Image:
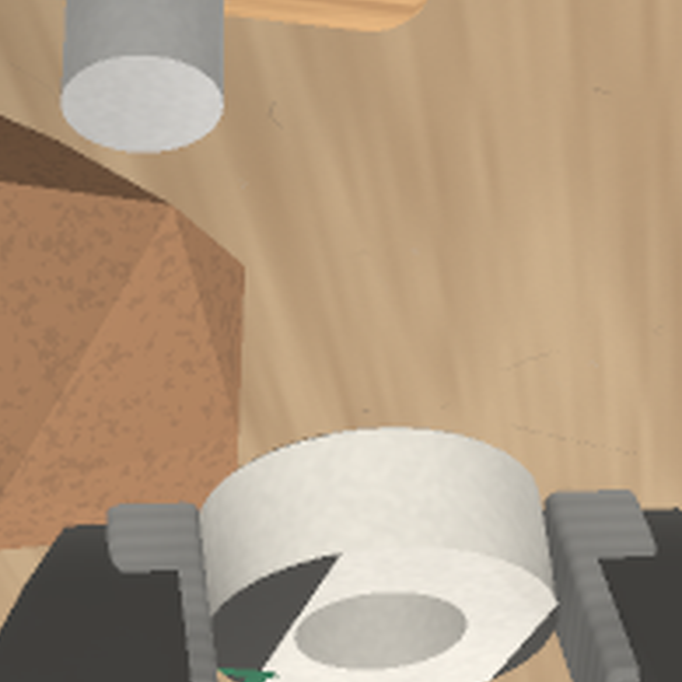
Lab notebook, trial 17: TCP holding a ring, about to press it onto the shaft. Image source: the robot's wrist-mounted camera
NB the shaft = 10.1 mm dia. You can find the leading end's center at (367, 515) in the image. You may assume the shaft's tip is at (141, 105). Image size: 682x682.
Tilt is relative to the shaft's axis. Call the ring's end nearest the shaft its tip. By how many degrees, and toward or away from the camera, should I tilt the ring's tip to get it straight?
4 degrees, toward the camera.
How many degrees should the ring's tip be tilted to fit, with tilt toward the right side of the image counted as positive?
4°
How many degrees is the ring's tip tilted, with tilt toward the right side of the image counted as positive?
-4°
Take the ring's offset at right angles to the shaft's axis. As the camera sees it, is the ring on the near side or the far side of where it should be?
the far side
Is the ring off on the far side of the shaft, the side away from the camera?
Yes
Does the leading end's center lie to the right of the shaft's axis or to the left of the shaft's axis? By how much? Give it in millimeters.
14 mm right
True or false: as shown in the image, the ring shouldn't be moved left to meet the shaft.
False
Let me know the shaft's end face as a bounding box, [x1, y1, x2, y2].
[60, 55, 223, 152]
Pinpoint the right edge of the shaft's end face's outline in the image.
(223, 104)
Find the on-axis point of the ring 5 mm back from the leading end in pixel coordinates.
(374, 584)
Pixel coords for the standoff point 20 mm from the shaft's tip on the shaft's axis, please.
(134, 386)
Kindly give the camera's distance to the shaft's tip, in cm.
13.5 cm
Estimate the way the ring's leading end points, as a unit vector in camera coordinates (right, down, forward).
[-0.03, -0.84, 0.55]
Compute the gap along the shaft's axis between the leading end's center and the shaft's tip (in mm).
20
